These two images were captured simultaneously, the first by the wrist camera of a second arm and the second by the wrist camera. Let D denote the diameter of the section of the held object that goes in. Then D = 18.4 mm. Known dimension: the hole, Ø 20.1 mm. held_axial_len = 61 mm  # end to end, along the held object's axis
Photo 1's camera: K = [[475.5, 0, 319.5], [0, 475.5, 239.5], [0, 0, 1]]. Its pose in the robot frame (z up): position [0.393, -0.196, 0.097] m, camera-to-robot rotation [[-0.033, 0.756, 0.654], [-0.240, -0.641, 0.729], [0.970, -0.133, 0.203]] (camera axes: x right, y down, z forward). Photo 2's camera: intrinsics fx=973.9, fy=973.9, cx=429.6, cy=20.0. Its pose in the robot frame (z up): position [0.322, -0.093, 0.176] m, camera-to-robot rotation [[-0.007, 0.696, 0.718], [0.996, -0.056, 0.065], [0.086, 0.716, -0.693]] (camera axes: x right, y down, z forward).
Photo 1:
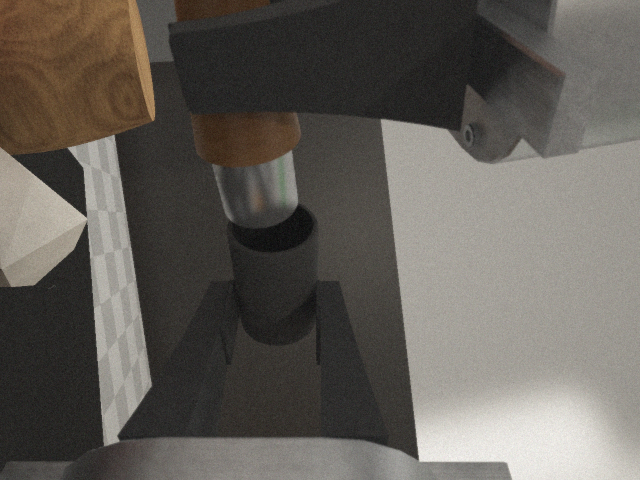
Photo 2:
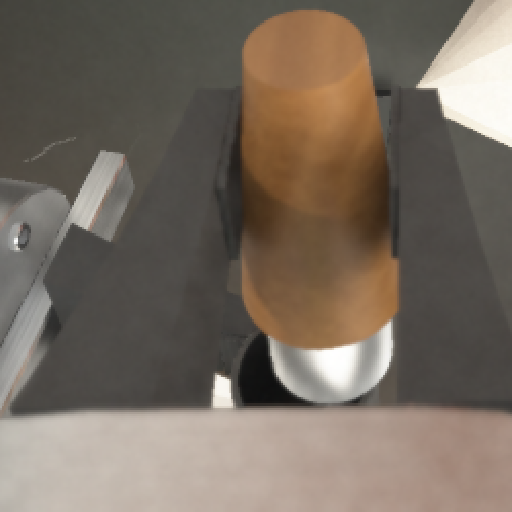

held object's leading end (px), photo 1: (261, 205)
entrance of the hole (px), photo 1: (272, 224)
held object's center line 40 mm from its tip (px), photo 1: (229, 40)
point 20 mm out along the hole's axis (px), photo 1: (267, 153)
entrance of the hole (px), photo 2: (303, 372)
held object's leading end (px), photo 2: (332, 350)
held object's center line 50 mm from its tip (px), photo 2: (310, 120)
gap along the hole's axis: 2.7 mm
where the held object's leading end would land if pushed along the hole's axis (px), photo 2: (334, 358)
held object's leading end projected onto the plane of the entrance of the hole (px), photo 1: (262, 214)
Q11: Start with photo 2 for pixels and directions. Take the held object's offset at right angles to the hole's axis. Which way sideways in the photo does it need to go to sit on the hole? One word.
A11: left
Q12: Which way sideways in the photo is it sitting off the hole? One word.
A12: right
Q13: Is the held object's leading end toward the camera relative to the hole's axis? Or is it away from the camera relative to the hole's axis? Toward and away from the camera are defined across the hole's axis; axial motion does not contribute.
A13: away
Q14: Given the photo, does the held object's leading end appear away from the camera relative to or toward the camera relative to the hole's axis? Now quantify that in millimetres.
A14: away, 1.1 mm
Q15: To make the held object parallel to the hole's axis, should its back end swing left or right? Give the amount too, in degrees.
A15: left, 1.4 deg
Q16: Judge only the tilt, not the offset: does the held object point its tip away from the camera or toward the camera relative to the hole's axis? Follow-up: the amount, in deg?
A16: toward, 4.5 deg
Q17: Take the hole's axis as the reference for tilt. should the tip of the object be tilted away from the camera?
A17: yes
